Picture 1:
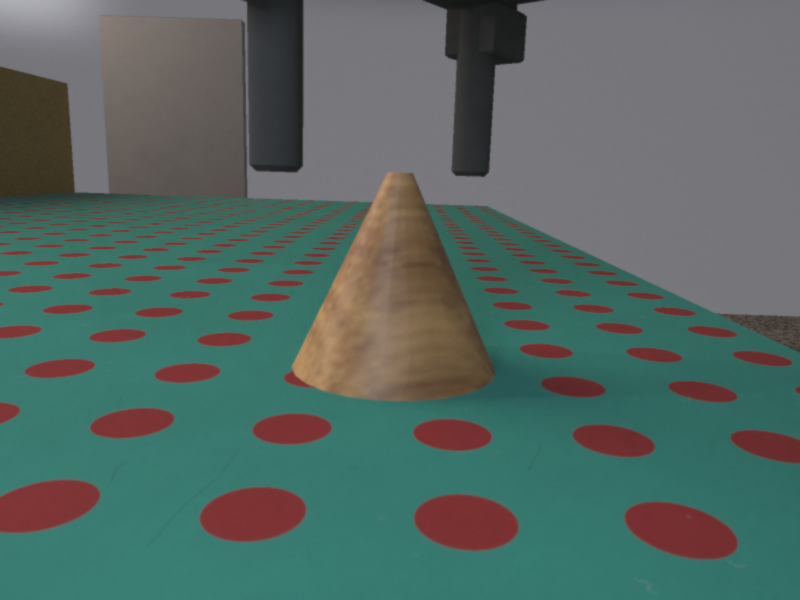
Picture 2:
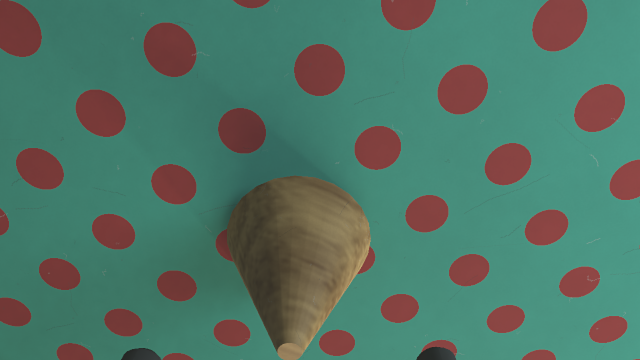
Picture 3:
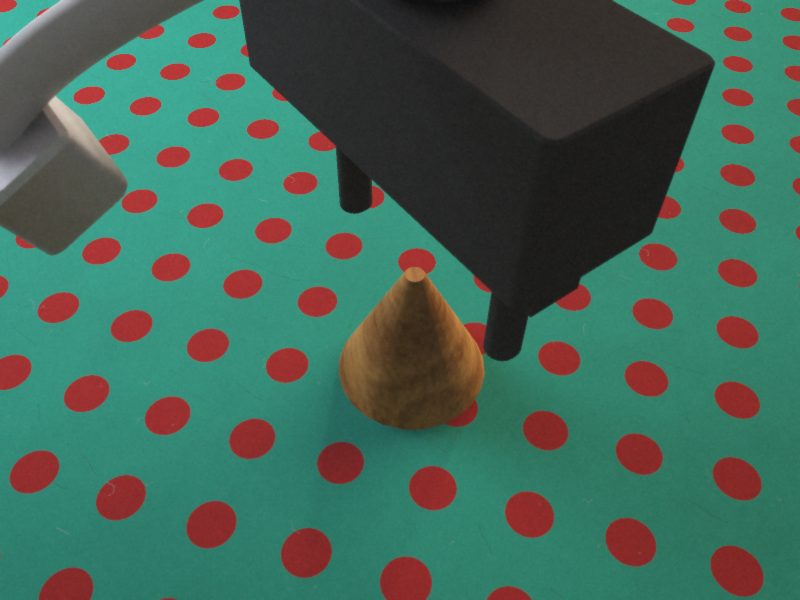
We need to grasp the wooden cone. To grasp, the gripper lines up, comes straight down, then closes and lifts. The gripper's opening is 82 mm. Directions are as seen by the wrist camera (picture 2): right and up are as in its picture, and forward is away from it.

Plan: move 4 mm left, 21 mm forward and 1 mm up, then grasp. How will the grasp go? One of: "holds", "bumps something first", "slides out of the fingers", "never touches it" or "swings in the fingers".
slides out of the fingers

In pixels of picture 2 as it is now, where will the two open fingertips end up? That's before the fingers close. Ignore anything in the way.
(175, 332) and (390, 331)
